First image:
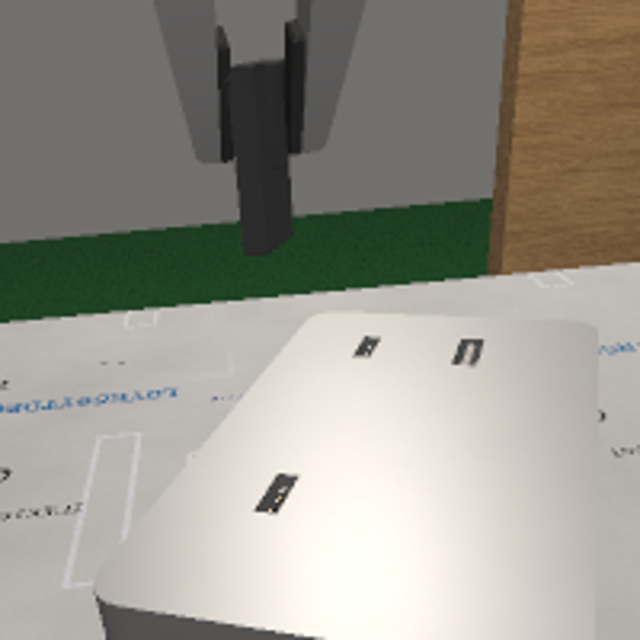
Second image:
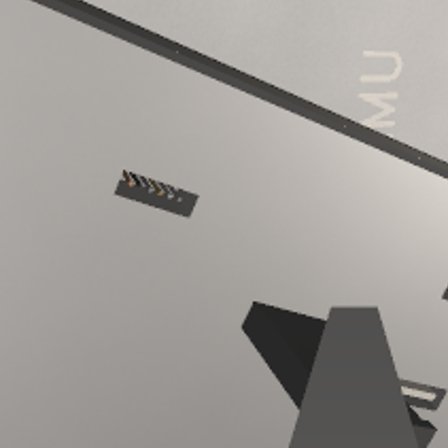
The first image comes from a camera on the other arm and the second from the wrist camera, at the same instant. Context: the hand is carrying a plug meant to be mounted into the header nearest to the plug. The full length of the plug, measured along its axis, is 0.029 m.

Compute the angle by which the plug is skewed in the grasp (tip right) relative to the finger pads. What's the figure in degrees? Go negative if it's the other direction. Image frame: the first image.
0
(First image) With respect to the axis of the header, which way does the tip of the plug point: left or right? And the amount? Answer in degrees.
0°
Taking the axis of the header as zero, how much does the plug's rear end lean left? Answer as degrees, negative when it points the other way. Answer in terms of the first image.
0
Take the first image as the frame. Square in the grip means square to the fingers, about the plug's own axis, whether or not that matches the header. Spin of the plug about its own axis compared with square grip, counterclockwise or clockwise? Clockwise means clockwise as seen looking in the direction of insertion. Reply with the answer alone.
clockwise
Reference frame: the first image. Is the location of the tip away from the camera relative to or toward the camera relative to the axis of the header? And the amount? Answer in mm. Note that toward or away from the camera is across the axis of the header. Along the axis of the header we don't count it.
away, 8 mm
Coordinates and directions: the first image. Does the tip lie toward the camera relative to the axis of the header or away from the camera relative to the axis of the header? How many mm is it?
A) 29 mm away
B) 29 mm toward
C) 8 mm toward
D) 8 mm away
D
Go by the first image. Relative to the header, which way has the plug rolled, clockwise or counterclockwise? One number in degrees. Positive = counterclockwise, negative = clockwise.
0
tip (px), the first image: (269, 245)
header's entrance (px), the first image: (277, 492)
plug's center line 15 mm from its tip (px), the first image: (262, 155)
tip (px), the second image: (289, 324)
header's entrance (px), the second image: (157, 194)
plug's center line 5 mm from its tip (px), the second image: (302, 340)
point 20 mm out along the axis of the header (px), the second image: (186, 237)
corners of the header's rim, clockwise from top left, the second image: (123, 169), (199, 195), (189, 218), (113, 194)
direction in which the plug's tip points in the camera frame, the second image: [-0.43, -0.46, 0.77]
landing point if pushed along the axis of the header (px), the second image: (199, 205)
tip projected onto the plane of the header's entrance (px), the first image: (287, 472)
